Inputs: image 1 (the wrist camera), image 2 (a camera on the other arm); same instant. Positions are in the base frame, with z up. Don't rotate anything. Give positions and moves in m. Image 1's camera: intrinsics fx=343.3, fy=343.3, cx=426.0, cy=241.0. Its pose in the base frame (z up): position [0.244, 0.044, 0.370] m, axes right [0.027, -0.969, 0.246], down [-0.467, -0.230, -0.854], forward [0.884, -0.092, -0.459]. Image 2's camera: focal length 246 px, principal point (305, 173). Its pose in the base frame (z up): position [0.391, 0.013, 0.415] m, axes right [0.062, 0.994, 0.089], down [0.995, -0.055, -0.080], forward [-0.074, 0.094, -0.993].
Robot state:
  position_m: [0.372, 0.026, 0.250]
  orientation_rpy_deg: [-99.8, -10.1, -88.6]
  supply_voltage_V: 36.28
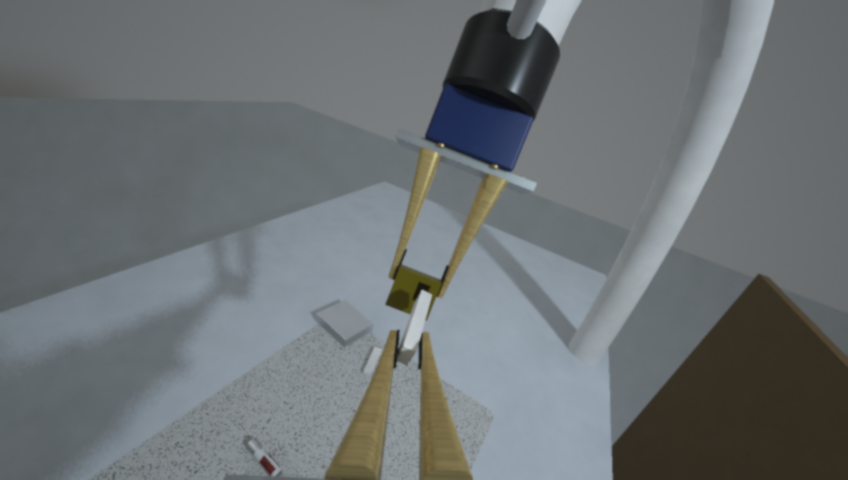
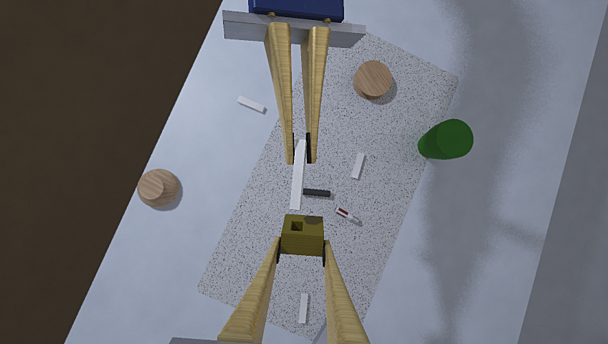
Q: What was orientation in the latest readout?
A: [-99.8, -10.1, -88.6]
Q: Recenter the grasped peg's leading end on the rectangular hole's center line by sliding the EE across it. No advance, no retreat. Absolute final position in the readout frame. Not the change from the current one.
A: [0.372, 0.028, 0.250]
